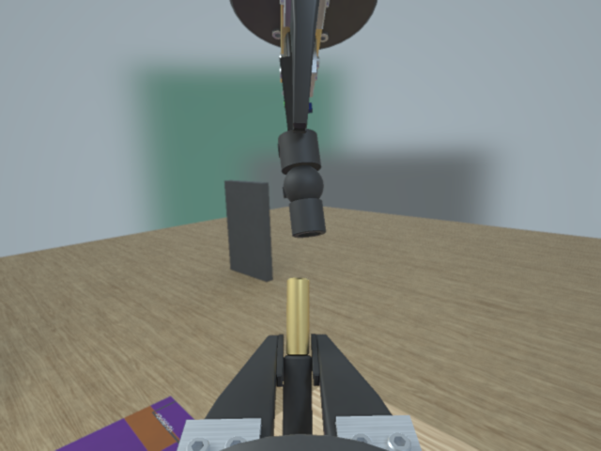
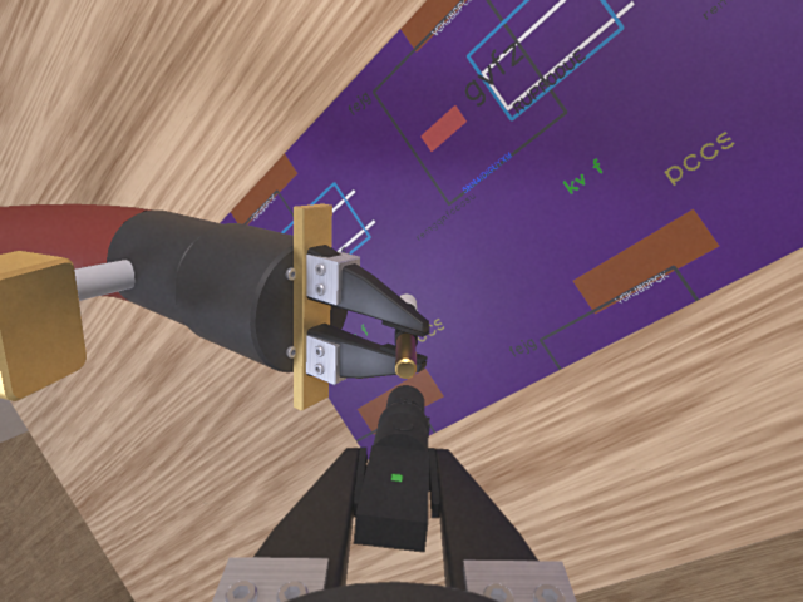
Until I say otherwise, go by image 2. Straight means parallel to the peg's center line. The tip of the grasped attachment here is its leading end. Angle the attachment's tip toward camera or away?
toward
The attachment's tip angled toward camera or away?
away
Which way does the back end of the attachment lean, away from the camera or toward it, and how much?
Toward the camera, 7 degrees.
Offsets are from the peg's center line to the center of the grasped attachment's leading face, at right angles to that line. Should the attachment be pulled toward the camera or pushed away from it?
pulled
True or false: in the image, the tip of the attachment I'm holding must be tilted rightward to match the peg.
False
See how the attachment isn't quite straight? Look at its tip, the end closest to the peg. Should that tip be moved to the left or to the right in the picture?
Left
